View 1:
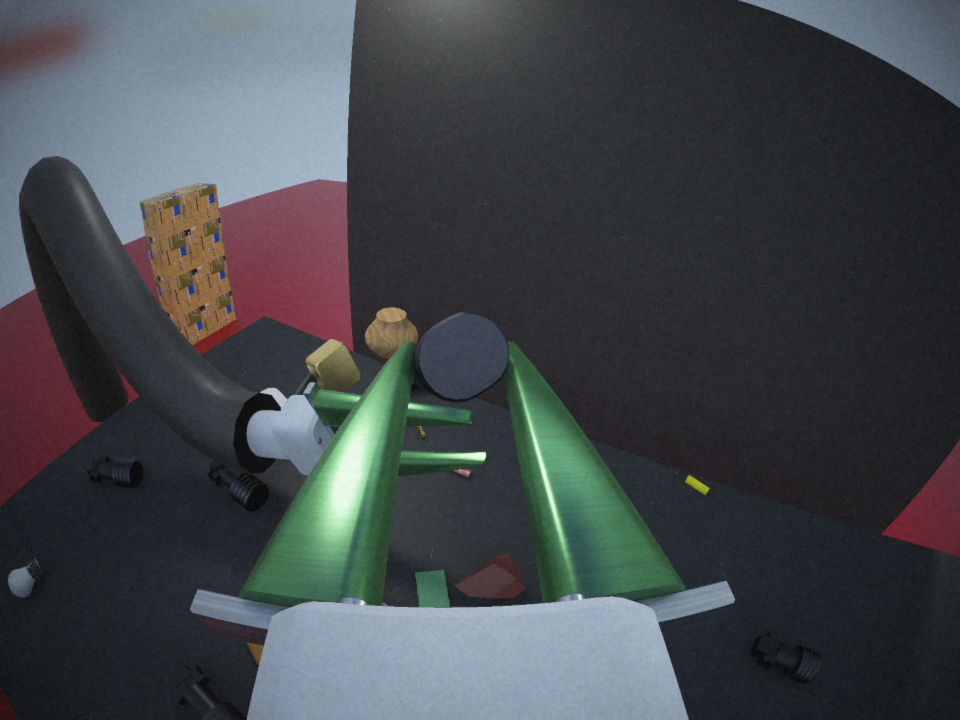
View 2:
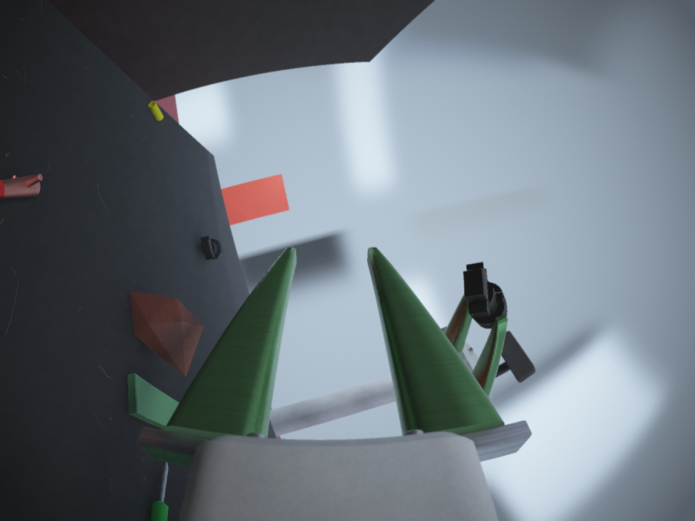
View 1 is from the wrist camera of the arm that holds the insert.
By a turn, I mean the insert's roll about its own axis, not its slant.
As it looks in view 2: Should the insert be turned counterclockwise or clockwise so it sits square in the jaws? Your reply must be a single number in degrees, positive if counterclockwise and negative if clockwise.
31
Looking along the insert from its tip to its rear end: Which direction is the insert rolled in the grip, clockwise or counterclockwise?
clockwise
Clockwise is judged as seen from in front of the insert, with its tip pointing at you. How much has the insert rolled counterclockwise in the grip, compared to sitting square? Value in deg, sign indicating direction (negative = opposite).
-31
